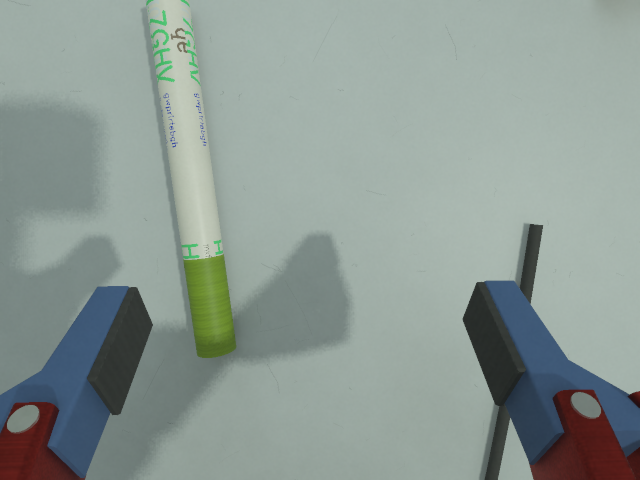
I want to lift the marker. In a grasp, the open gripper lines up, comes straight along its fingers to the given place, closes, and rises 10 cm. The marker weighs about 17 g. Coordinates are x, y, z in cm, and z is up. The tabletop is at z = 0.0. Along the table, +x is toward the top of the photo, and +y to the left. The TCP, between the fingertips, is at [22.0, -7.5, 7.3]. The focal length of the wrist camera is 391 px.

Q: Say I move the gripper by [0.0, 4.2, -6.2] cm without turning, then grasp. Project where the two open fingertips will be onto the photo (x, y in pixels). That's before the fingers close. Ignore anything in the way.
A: [103, 266] and [303, 263]

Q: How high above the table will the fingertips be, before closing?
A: 1.1 cm

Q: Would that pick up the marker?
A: Yes.

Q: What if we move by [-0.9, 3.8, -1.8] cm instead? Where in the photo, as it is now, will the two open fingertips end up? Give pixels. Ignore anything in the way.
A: [40, 321] and [315, 316]

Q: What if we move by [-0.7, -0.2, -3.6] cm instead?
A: [198, 299] and [431, 295]

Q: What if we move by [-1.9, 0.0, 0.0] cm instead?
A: [149, 380] and [465, 373]

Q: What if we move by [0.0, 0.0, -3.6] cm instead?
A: [189, 278] and [425, 275]
